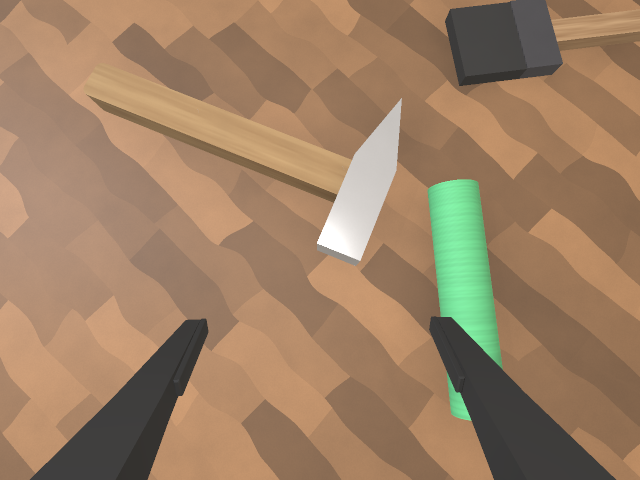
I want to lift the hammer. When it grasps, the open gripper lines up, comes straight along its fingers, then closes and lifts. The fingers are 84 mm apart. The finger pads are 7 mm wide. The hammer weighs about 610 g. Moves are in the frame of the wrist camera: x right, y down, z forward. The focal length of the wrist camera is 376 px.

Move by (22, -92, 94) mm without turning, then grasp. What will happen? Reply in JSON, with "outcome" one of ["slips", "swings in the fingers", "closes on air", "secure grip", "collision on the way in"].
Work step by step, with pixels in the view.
Open fingertips: (287, 144) and (420, 143)
Their height above the table: 33 mm
Way in: clear.
Between the pads: nothing. They close 3 mm short of it.
Answer: {"outcome": "closes on air"}

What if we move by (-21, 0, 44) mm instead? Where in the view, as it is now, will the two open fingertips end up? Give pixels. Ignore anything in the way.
(191, 304) and (360, 303)

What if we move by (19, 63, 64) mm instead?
(277, 413) and (430, 411)
